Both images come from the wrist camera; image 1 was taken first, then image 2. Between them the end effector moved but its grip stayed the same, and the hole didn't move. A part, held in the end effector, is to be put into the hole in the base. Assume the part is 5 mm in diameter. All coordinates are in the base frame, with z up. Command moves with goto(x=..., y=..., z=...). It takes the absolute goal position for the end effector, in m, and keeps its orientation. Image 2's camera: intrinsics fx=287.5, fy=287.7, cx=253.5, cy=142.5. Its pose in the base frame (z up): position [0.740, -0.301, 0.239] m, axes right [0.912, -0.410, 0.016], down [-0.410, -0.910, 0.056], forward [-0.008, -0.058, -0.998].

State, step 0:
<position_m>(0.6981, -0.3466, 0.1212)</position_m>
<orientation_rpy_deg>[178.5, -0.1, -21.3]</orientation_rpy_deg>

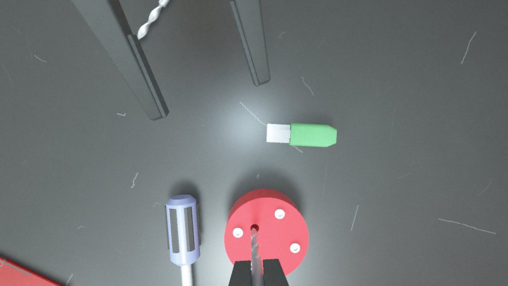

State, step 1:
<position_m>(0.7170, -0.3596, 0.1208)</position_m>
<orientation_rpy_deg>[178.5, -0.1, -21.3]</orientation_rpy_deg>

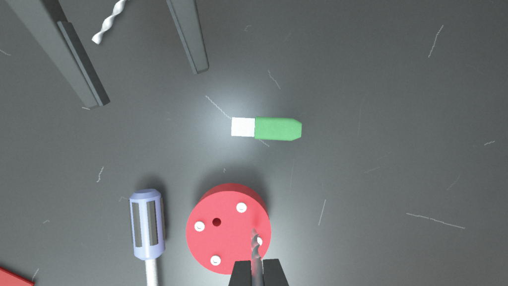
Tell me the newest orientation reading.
[178.5, -0.1, -21.3]
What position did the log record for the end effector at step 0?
(0.6981, -0.3466, 0.1212)
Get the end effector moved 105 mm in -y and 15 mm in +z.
goto(x=0.7170, y=-0.4646, z=0.1358)
